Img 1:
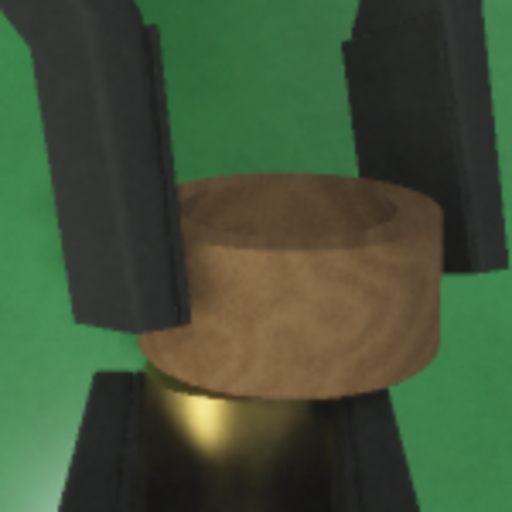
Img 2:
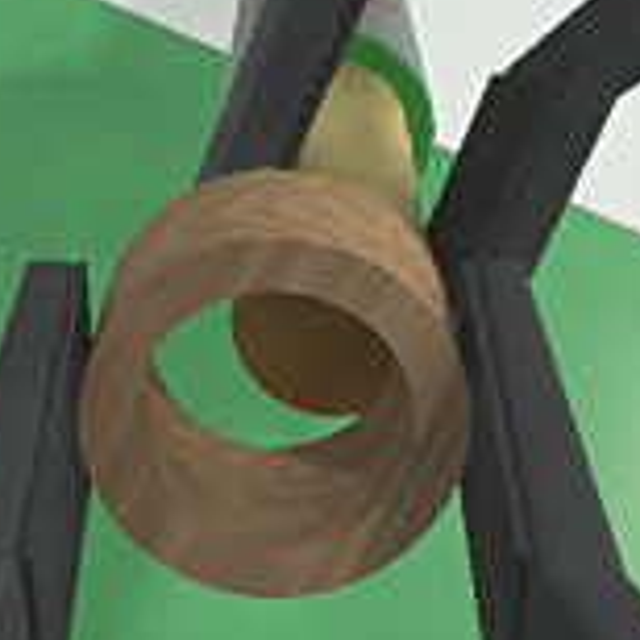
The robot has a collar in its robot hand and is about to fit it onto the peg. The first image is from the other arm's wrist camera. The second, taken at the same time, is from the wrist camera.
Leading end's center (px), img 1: [287, 337]
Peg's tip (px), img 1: [238, 364]
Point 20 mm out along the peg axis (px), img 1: [238, 175]
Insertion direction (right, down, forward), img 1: [0.00, 1.00, 0.06]
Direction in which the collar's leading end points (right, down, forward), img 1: [0.00, 0.99, 0.10]
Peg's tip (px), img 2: [336, 323]
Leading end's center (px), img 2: [274, 332]
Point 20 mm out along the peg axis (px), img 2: [342, 462]
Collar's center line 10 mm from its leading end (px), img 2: [274, 393]
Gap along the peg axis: 2 mm
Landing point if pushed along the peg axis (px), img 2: [275, 319]
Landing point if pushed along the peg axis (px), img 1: [287, 357]

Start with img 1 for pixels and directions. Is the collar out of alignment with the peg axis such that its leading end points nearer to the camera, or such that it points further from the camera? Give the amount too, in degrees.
Further, 2.6°

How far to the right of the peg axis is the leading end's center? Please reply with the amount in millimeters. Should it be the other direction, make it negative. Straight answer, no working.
5

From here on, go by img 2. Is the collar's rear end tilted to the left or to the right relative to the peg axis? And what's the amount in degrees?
Right, 1.2°
